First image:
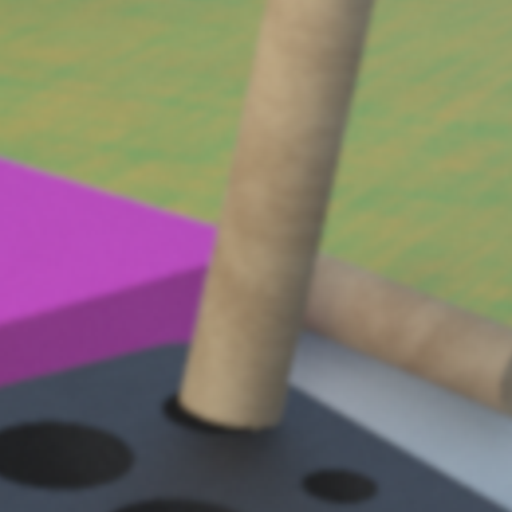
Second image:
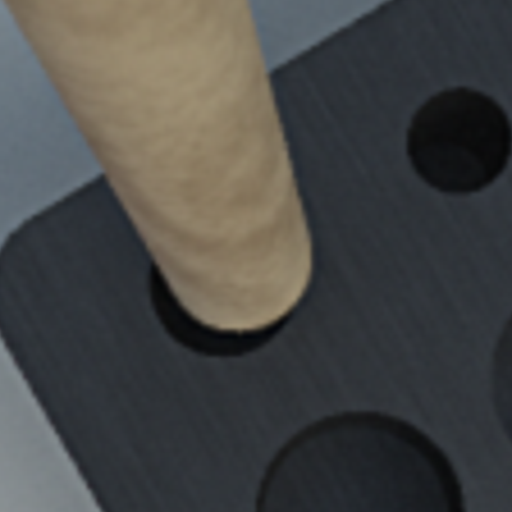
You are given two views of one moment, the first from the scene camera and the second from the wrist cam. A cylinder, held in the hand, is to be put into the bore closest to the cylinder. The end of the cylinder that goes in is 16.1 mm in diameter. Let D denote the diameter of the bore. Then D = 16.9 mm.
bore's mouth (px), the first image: (214, 410)
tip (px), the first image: (231, 407)
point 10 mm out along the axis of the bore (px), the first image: (219, 353)
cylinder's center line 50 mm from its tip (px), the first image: (297, 106)
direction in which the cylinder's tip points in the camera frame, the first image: [-0.22, 0.95, 0.23]
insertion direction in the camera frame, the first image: [-0.10, 0.93, 0.35]
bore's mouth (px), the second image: (223, 282)
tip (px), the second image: (239, 259)
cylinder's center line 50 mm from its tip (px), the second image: (143, 27)
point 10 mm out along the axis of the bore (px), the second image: (216, 264)
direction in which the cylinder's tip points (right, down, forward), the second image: [0.13, 0.11, 0.98]
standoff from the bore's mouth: 1.5 mm
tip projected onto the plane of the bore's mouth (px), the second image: (240, 262)
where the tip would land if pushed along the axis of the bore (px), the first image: (230, 415)

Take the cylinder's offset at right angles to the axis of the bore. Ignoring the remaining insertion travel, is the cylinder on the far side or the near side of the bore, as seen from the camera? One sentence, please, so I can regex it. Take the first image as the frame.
It is on the near side.

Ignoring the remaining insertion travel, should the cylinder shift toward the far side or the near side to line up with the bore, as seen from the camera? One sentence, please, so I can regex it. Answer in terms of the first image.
It should shift toward the far side.

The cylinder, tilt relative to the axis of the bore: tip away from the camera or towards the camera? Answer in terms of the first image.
towards

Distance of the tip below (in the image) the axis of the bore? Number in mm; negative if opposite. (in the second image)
-2.2
